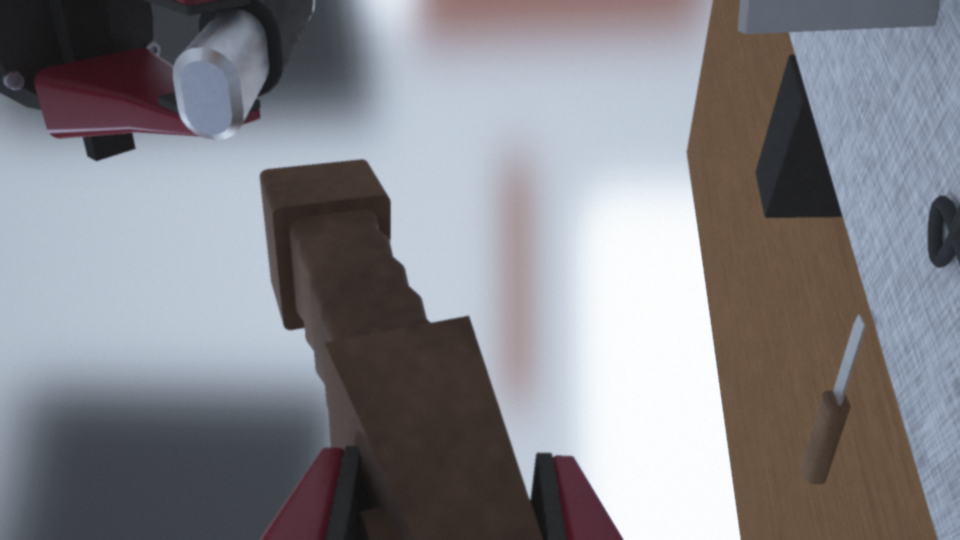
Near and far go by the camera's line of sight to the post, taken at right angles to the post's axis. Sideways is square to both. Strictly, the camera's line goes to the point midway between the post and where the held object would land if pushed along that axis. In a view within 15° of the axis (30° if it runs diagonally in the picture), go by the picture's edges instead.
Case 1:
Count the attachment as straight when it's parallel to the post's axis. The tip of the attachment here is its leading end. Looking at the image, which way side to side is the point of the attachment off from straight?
Left

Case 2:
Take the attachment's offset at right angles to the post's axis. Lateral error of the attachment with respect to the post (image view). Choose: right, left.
Right

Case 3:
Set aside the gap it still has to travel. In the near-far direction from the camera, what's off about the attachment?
It's too far from the camera.

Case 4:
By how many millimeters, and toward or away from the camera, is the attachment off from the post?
15.4 mm away from the camera.

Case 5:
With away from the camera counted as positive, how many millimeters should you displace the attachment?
-15.4 mm
